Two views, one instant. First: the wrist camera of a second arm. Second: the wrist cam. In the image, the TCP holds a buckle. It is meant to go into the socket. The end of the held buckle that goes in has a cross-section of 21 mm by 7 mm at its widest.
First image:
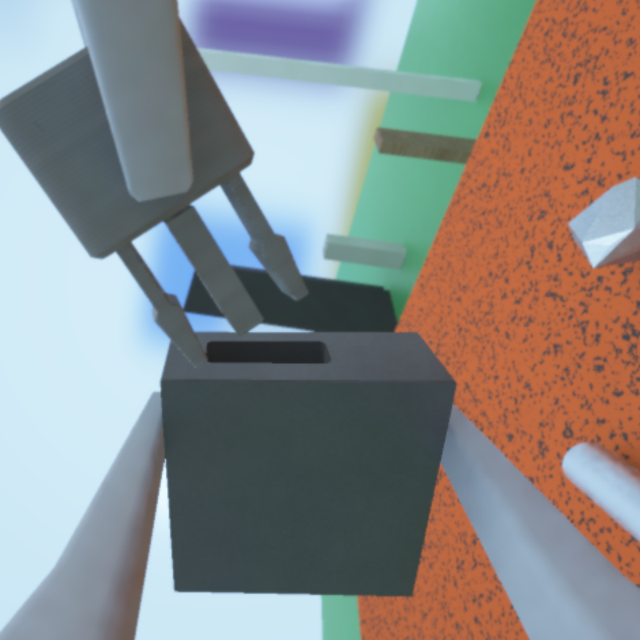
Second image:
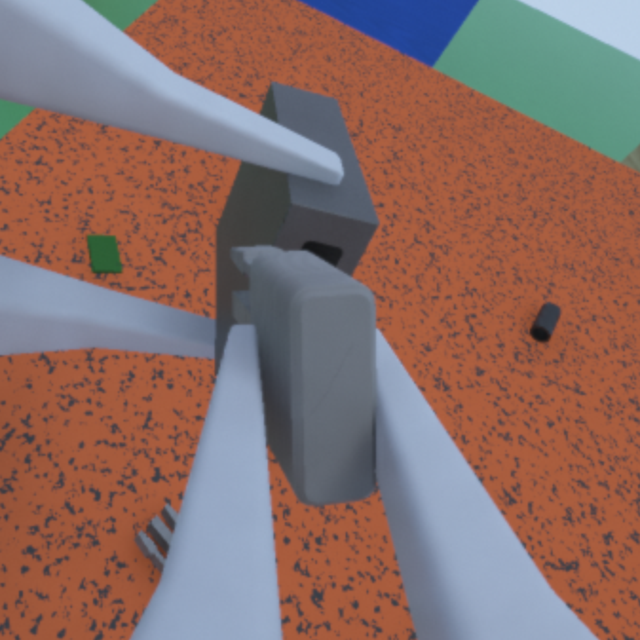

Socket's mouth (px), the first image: x=267, y=351
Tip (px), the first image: x=246, y=323
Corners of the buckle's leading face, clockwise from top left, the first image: x=188, y=351, x=292, y=283, x=309, y=293, x=195, y=368
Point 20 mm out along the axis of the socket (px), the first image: x=270, y=244
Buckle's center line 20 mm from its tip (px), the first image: x=172, y=205
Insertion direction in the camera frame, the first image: [0.01, 0.93, 0.37]
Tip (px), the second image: x=252, y=301
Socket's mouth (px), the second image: x=304, y=286
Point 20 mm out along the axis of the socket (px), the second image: x=318, y=369
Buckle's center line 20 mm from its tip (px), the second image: x=285, y=338
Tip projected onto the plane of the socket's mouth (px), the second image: x=249, y=255
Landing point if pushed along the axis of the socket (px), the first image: x=245, y=392
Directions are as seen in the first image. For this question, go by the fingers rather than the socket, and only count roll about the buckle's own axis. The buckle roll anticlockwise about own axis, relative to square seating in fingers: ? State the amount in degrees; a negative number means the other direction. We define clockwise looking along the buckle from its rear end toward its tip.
2
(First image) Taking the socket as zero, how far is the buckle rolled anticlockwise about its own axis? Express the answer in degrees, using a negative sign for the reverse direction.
15
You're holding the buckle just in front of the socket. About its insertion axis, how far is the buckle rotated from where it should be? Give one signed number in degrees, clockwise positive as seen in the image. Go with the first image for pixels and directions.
-15°
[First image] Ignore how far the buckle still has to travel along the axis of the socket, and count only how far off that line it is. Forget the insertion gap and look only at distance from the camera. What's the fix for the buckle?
Move it away from the camera.
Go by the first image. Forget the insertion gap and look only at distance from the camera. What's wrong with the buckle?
Too close to the camera.
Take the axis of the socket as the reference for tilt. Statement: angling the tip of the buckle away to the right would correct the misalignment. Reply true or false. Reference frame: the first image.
false
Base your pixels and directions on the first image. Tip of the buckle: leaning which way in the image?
Right
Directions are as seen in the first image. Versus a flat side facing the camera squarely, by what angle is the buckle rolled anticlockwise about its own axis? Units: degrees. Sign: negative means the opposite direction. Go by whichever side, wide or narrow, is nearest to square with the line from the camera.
3
